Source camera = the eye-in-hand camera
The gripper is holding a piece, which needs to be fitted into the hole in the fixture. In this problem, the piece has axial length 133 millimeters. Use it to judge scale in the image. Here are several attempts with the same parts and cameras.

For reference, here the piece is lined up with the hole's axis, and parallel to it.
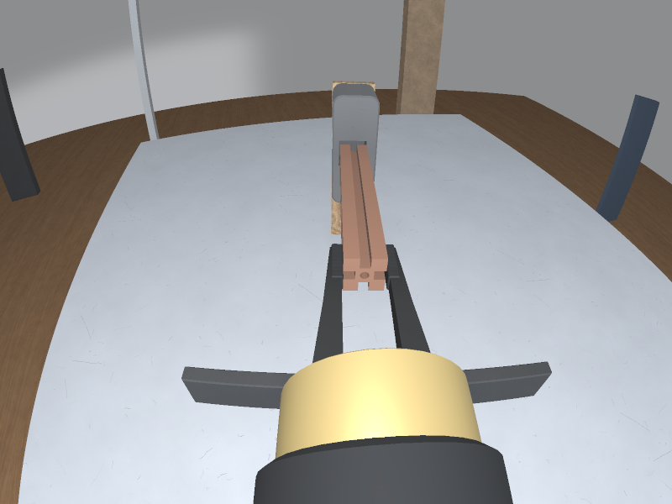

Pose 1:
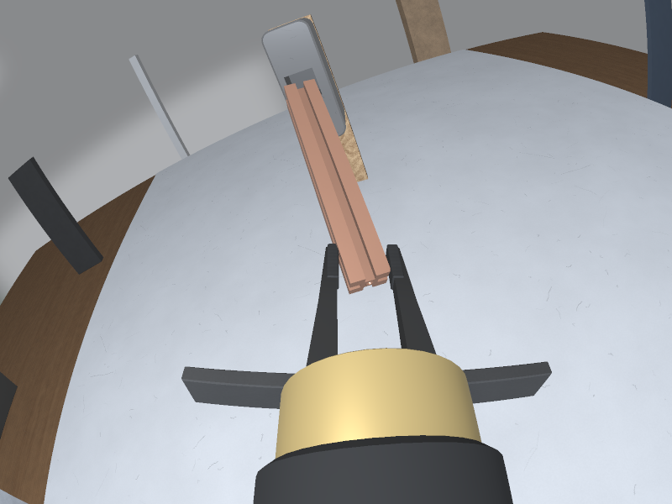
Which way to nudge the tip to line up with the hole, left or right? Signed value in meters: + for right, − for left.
0.0000
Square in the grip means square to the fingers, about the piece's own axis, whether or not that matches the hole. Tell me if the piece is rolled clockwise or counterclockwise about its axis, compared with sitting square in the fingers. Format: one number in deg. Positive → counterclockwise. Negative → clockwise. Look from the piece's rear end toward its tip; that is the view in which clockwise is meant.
+1
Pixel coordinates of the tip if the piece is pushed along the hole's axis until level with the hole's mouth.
[303, 85]

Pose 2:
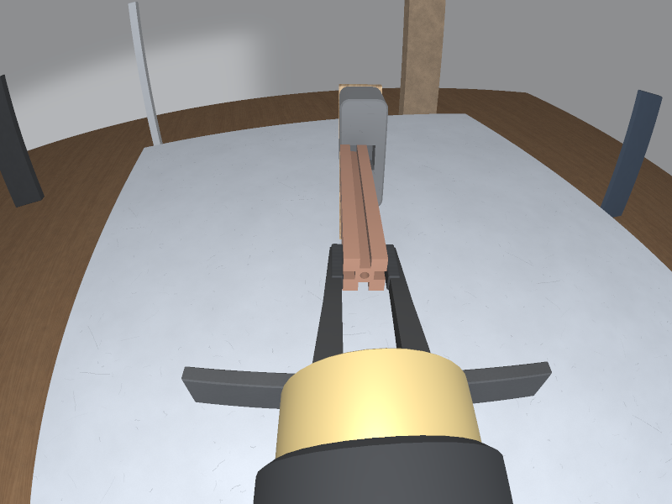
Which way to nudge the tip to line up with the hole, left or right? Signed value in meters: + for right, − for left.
+0.0061
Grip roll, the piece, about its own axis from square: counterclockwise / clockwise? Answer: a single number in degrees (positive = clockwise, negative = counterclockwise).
0
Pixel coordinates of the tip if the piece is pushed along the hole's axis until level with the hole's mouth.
[352, 156]

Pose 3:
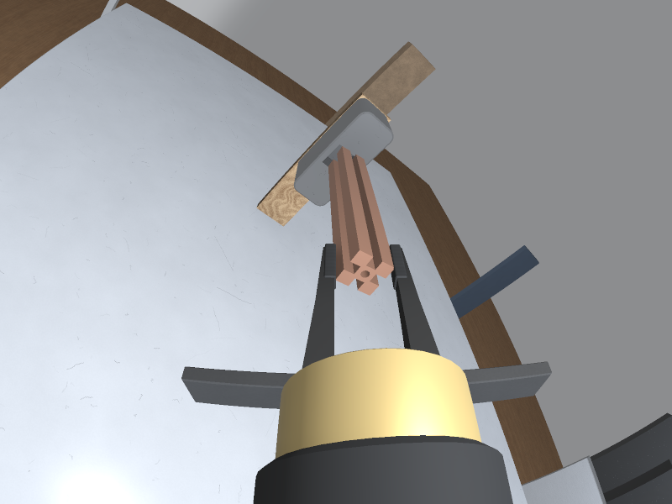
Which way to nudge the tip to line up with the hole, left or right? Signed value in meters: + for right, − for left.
-0.0043
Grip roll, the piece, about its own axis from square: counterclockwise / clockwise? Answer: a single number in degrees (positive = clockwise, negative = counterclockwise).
+32
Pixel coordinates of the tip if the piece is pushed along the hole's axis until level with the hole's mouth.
[345, 154]

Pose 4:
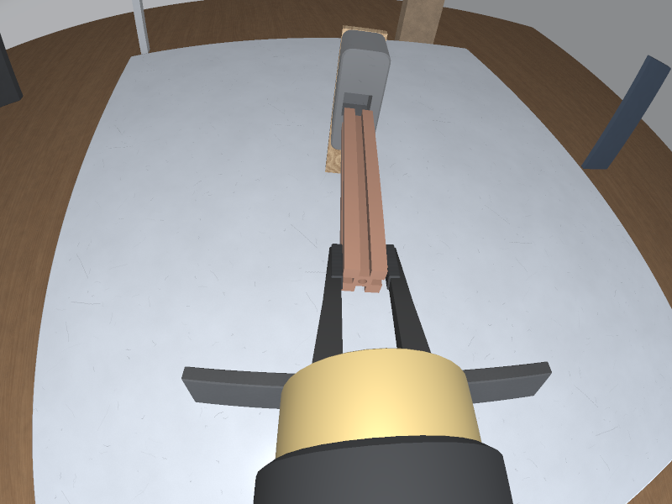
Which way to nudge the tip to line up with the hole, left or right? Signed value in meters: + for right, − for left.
+0.0005
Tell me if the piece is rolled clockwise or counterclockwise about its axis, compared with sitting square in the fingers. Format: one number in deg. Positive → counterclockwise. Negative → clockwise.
-5
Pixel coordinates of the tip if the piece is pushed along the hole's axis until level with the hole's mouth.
[355, 105]
